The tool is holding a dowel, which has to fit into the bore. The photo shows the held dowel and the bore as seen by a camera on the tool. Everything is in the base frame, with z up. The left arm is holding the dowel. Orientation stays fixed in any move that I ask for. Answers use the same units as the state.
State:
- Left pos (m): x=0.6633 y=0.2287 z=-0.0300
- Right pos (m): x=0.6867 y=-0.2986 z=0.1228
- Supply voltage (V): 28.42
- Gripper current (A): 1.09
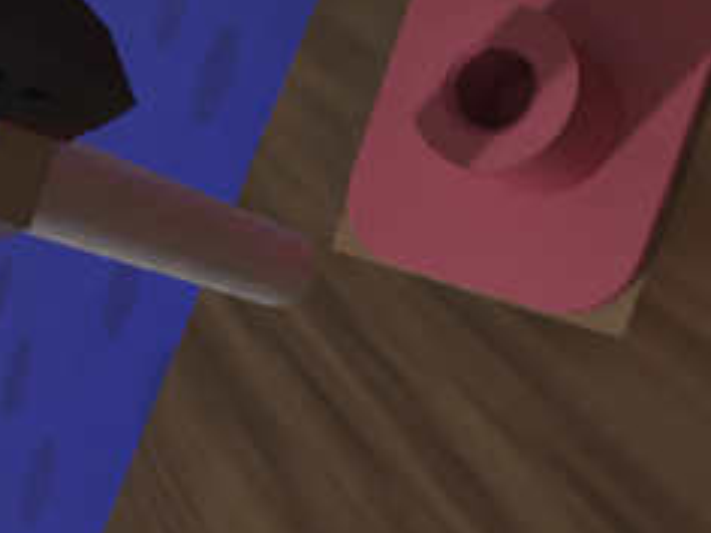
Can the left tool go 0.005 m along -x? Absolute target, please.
x=0.6583 y=0.2287 z=-0.0300
